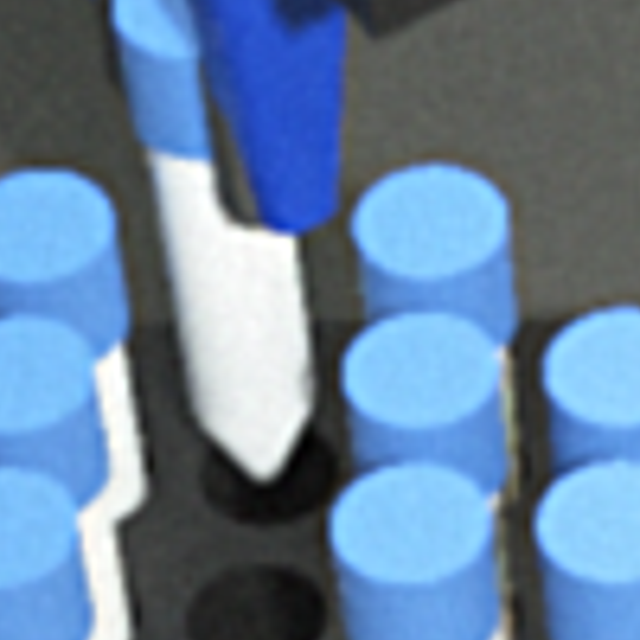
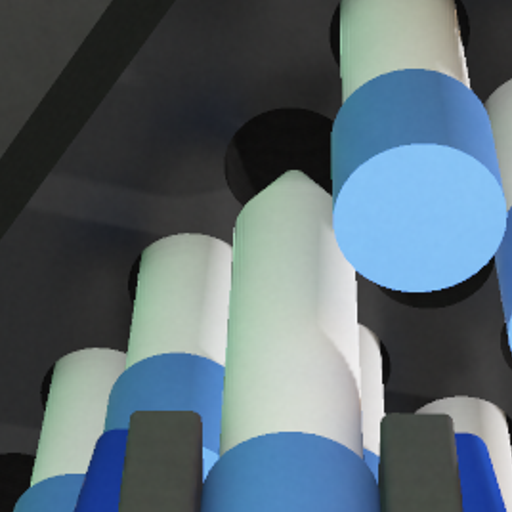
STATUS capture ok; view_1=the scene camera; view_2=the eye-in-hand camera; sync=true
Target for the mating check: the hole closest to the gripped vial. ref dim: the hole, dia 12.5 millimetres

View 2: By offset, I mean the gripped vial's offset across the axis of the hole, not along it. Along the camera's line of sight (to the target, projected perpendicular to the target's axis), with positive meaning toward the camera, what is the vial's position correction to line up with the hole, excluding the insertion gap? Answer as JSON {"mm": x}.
{"mm": 0.6}
